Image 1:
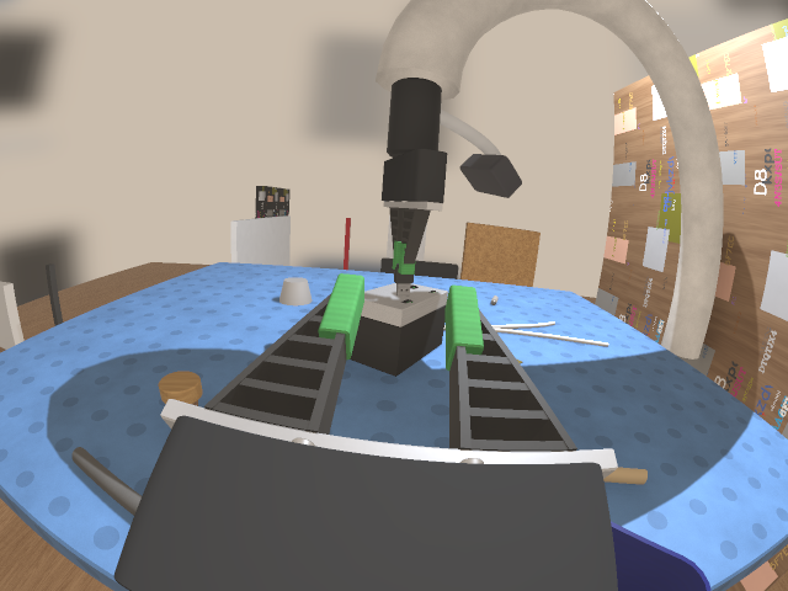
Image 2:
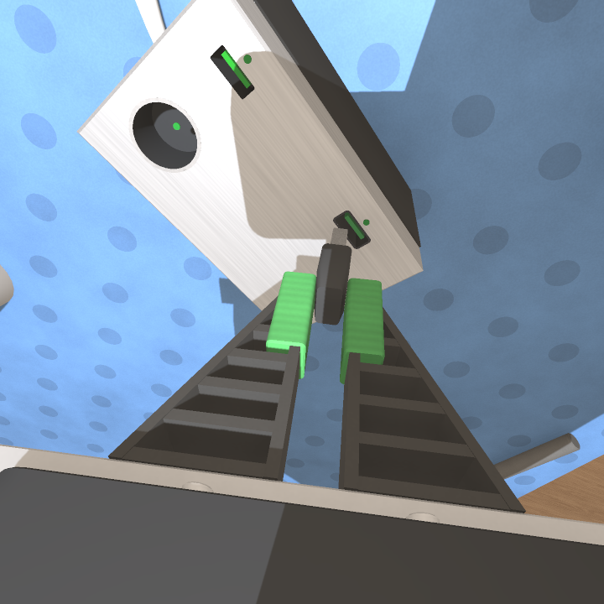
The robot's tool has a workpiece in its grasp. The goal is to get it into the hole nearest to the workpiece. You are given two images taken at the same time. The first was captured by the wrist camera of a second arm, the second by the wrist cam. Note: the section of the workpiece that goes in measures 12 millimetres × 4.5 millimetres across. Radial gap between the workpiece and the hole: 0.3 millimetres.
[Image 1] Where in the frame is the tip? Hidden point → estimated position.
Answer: [403, 295]

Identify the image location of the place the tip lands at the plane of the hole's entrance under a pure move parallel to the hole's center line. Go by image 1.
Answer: [402, 300]

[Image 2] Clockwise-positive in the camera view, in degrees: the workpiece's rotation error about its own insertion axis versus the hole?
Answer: 40.0°

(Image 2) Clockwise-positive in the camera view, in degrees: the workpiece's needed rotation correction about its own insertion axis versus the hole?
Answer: -40.0°

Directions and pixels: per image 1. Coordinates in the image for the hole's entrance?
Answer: [406, 301]

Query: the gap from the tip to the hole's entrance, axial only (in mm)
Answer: 4.6 mm

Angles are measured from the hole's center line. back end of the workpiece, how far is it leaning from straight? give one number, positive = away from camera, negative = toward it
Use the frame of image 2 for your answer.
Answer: +1.8°

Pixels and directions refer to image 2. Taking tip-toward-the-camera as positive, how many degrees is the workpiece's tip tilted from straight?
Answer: 1.8 degrees

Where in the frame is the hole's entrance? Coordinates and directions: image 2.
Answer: [352, 230]

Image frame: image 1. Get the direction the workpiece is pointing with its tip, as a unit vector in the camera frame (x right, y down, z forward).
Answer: [-0.03, 0.97, 0.25]

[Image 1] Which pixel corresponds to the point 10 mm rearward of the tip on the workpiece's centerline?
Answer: [403, 284]

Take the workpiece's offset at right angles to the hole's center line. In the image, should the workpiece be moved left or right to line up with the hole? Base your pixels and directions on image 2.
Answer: Right

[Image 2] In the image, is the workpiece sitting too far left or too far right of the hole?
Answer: Left

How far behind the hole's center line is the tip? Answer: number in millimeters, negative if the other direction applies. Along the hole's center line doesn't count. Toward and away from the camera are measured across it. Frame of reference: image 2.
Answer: +2.6

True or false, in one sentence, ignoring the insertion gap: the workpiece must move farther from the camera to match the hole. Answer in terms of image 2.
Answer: False, it must not move farther from the camera.

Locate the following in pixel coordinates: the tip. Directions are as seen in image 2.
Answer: [338, 244]

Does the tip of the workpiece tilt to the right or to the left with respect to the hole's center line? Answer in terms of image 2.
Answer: right

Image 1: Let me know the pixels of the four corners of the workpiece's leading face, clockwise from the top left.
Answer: [396, 295], [408, 294], [410, 295], [397, 296]

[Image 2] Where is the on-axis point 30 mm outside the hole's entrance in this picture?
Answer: [348, 288]

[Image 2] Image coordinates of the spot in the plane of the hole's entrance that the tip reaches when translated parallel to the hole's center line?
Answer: [339, 236]

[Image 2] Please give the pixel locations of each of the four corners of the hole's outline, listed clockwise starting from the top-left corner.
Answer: [334, 219], [347, 211], [369, 240], [356, 247]

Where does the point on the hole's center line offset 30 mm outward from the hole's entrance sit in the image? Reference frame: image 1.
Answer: [409, 269]
